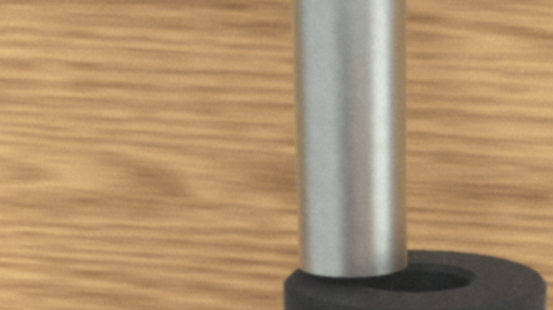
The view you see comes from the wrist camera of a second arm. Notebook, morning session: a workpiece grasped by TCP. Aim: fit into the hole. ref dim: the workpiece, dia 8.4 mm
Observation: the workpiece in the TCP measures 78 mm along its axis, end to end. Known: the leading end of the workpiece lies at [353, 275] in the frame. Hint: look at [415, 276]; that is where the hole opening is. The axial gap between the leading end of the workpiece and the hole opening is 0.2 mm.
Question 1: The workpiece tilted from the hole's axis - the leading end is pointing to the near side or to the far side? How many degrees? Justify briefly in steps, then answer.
If it were straight, the workpiece would be seen about 76° from end-on
It's seen about 77° from end-on
Its back end leans 77 - 76 = 1° to the far side, so its leading end points to the near side
Final answer: 1 deg to the near side
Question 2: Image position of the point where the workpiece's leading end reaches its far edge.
[354, 265]
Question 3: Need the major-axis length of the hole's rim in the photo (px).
111
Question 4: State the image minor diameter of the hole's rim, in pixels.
26
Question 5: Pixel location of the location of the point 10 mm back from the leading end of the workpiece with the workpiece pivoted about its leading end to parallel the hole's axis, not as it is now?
[351, 147]
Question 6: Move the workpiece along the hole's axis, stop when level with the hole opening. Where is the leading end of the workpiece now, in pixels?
[353, 277]
